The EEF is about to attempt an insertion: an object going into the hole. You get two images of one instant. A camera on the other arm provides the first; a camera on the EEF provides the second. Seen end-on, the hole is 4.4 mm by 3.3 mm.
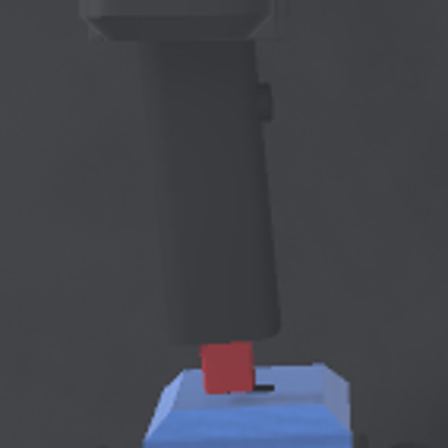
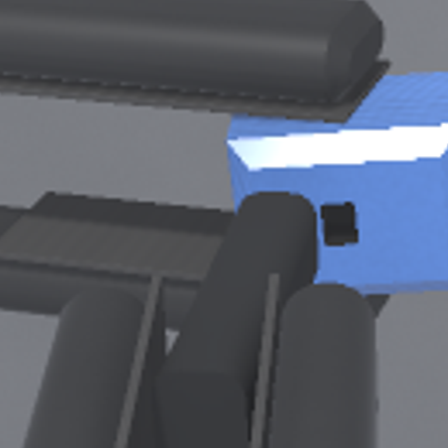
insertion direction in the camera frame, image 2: [0.06, -0.34, 0.94]
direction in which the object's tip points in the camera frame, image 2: [0.14, -0.30, 0.94]
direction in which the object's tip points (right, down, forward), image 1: [0.08, 0.98, 0.20]
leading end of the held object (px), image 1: (230, 388)
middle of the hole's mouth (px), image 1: (249, 389)
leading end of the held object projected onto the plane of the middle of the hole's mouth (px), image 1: (231, 400)
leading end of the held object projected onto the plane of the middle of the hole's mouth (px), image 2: (287, 214)

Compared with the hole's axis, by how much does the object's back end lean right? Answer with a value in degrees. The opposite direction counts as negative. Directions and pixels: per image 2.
-5

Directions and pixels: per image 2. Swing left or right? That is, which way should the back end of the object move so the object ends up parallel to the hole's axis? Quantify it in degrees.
right, 5°
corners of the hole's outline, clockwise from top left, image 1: (224, 386), (275, 384), (274, 391), (223, 393)

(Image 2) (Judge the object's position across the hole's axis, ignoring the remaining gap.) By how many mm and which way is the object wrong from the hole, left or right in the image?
5.0 mm left

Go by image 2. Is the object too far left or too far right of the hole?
left

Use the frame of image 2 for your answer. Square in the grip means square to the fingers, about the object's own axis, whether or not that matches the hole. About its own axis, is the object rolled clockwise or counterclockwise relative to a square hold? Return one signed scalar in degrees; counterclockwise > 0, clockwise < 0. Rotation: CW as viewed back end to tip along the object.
0
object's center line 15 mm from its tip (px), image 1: (213, 214)
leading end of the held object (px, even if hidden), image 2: (286, 219)

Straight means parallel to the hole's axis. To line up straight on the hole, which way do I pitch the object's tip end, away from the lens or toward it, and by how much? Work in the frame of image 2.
Toward the lens, 2°

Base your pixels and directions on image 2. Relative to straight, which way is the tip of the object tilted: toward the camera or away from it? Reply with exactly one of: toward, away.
away
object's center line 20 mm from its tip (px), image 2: (249, 308)
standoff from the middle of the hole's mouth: 1.1 mm
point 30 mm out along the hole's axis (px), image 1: (234, 40)
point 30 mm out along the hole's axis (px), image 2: (317, 380)
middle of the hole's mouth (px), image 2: (339, 224)
